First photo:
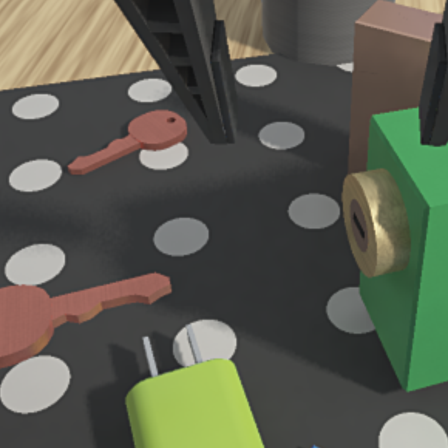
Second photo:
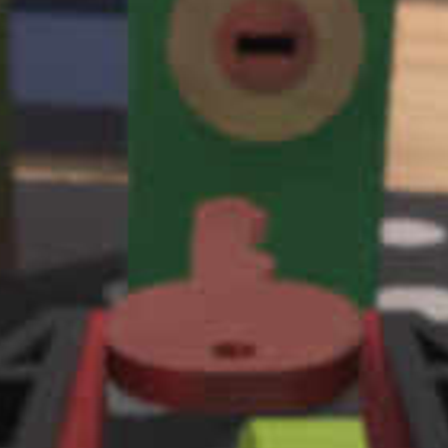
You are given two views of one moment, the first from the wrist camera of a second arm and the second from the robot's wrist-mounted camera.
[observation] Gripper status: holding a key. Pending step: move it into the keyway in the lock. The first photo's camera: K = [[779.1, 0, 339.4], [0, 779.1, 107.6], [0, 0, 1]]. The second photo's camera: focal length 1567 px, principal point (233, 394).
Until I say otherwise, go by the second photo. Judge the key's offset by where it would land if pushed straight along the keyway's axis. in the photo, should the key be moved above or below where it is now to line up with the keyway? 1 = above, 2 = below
1
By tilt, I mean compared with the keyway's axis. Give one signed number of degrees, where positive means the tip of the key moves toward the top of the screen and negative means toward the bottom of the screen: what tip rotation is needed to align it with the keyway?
-2.0
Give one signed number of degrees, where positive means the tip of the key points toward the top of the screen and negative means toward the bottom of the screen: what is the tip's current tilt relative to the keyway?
2.0
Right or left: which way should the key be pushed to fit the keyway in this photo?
It should be pushed to the right.
